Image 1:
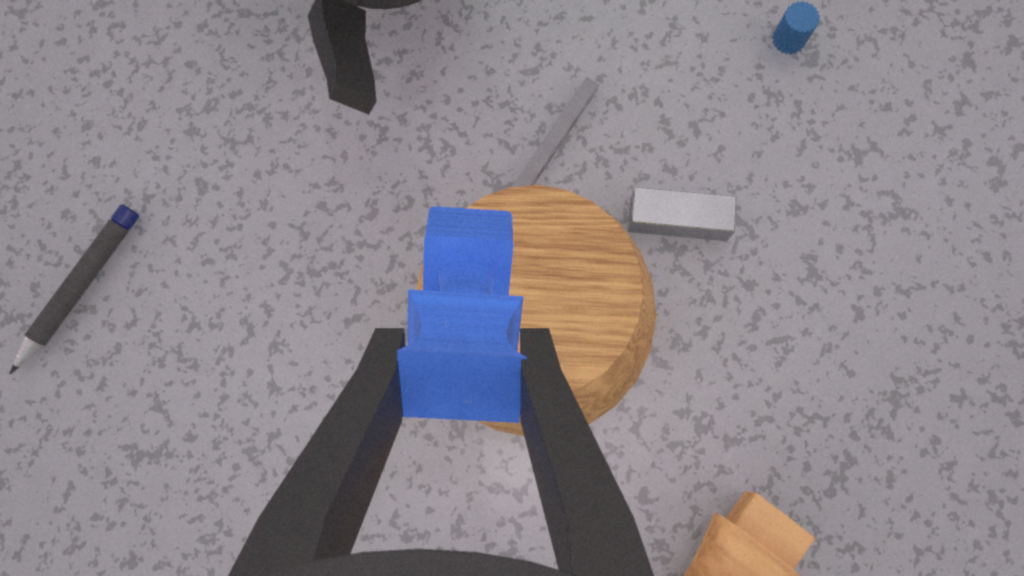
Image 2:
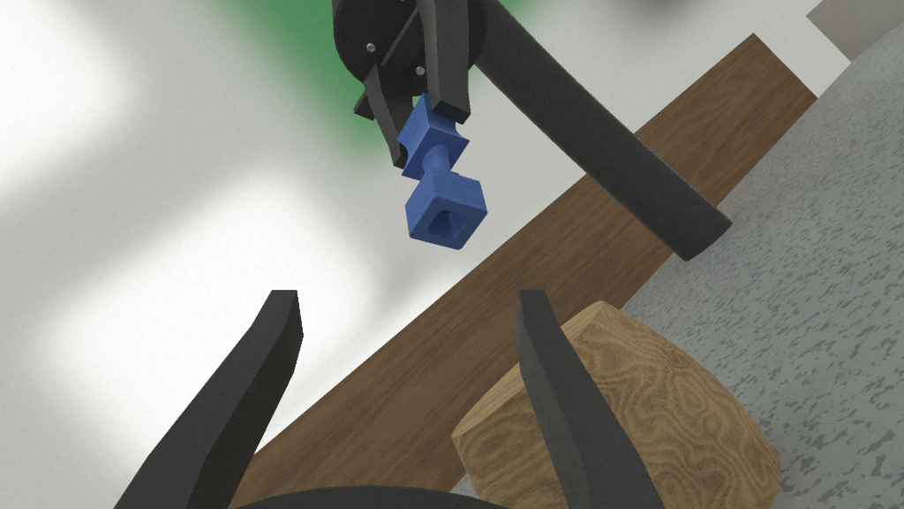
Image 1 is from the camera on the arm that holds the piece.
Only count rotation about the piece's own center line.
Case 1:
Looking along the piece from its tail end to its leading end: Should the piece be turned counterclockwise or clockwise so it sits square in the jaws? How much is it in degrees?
counterclockwise, 5 degrees
